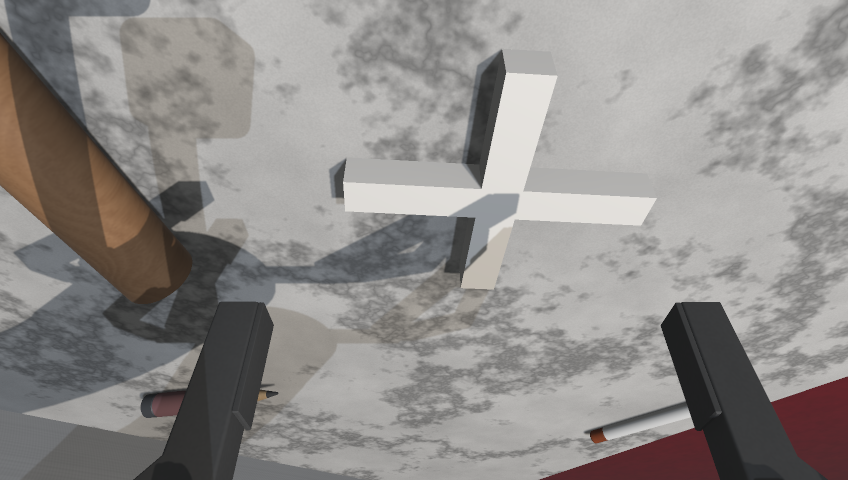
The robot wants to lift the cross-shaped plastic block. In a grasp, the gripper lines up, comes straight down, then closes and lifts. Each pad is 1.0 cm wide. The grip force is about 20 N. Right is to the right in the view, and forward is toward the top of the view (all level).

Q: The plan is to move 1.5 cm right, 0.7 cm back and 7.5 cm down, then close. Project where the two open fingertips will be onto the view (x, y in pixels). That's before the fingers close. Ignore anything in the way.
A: (359, 139) and (638, 139)

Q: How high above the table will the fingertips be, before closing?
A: 0.4 cm

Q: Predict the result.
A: It's held firmly, and lifts cleanly.

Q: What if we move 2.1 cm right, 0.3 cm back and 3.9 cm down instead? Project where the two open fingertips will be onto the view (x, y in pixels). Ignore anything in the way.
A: (366, 207) and (694, 207)

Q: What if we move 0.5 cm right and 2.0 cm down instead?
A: (302, 248) and (662, 248)

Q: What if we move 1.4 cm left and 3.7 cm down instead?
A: (245, 203) and (578, 202)

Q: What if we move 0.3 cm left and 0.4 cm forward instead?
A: (253, 303) and (661, 303)

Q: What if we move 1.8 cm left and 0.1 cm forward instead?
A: (194, 310) and (594, 311)
